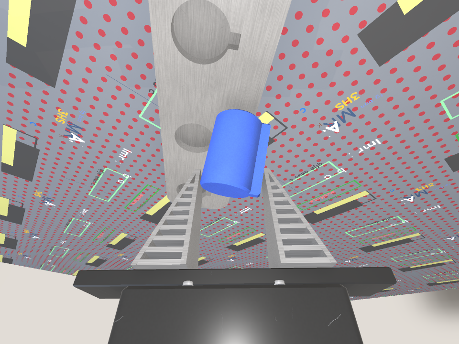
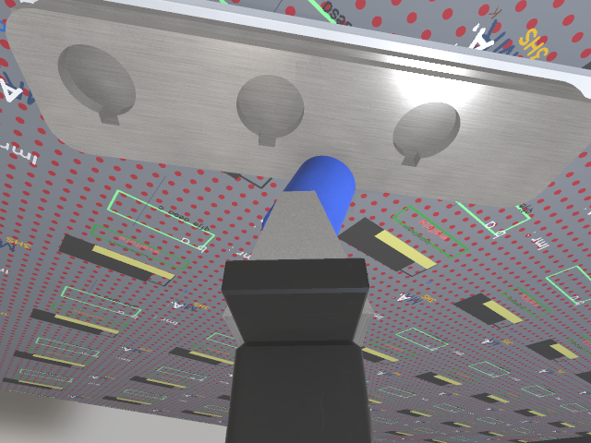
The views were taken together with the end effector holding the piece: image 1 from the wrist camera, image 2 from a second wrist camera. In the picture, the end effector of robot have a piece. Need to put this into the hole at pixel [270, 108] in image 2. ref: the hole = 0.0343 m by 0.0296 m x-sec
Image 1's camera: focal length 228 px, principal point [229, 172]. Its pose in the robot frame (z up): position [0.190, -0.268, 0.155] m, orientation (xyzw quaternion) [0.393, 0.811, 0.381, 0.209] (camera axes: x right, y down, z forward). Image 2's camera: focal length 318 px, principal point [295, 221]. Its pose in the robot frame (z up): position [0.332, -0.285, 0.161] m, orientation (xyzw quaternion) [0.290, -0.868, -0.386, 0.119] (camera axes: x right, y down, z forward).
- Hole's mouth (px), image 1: [194, 139]
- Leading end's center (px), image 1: [239, 122]
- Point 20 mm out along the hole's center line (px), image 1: [190, 159]
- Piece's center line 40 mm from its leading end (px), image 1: [226, 183]
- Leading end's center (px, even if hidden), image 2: [326, 182]
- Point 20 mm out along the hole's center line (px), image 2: [266, 134]
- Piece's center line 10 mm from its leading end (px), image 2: [320, 192]
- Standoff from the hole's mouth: 11 mm
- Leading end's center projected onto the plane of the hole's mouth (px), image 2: [325, 168]
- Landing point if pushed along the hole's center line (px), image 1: [239, 111]

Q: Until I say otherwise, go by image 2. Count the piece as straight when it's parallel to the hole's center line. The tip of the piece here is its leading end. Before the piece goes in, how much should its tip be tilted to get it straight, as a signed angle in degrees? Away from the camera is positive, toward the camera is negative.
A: -9°

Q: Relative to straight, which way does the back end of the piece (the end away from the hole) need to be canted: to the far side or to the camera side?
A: Far side

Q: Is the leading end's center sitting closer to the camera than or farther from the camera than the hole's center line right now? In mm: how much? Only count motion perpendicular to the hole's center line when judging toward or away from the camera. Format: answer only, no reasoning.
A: Farther, 32 mm

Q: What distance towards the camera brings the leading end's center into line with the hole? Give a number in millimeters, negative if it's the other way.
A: 32

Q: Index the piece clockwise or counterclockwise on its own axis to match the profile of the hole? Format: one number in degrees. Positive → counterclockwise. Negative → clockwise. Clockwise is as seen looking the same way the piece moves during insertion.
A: -10

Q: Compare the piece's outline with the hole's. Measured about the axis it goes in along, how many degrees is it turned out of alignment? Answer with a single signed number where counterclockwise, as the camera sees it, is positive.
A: +10 degrees

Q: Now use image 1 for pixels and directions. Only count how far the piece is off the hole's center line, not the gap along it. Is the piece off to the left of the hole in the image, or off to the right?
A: It's off to the right.

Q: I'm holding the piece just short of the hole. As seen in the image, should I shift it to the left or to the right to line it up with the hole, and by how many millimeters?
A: To the left, 28 mm

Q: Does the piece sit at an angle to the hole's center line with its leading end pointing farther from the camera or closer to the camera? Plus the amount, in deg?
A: Closer, 20 deg

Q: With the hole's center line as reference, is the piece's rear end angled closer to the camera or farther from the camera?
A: Farther
